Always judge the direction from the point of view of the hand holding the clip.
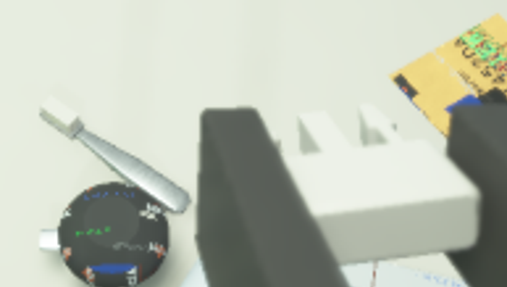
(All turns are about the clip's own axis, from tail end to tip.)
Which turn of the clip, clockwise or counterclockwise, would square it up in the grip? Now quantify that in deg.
8° clockwise
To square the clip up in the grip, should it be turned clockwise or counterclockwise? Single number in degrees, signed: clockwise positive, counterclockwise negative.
8
